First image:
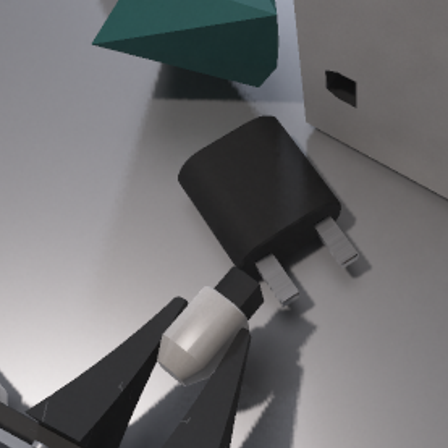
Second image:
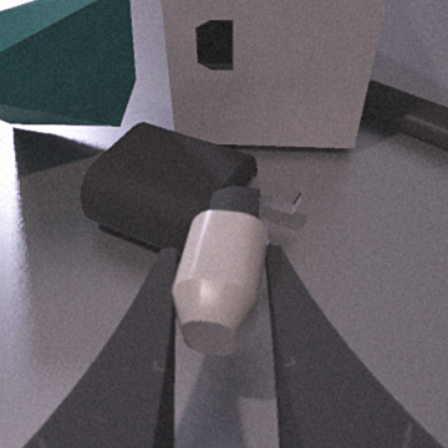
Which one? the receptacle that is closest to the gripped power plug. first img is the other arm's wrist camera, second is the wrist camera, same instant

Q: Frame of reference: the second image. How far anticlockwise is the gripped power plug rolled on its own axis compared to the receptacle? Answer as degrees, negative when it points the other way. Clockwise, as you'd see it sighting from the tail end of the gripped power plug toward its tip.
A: 0
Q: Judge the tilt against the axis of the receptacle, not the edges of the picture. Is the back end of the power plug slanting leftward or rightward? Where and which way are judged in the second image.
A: It slants leftward.
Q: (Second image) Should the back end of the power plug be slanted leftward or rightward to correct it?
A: It should be slanted rightward.
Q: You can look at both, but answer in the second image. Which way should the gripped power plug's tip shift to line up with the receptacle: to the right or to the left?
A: Left
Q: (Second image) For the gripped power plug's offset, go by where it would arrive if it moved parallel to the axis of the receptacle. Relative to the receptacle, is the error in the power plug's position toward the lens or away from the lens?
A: Away from the lens
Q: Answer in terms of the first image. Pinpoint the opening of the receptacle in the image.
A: (341, 87)
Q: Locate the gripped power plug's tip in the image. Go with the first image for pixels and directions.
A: (248, 282)
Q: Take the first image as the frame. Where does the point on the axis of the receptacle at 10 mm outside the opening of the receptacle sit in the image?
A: (323, 111)
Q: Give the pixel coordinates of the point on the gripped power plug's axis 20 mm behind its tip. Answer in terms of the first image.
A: (202, 336)
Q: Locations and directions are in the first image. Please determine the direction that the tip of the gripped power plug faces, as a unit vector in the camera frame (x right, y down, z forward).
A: [0.61, -0.70, 0.38]
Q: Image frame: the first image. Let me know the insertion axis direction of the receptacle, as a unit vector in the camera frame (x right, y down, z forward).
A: [0.52, -0.75, 0.40]
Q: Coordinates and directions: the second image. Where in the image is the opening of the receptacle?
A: (214, 45)
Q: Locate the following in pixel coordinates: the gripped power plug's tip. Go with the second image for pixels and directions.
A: (236, 210)
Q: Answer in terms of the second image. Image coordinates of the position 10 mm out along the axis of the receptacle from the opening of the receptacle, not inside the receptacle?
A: (212, 62)
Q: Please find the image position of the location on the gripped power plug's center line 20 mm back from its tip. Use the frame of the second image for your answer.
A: (221, 281)
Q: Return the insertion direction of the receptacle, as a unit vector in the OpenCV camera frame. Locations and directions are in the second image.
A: [0.06, -0.73, 0.68]
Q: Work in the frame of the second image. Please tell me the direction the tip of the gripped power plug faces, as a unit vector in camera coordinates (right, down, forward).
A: [0.16, -0.72, 0.67]
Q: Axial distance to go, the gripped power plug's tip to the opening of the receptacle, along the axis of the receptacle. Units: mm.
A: 65.9 mm
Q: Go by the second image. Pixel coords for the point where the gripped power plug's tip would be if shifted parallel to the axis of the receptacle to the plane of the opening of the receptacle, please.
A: (246, 63)
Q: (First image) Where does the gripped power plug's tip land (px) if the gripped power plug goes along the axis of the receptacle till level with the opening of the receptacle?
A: (368, 110)
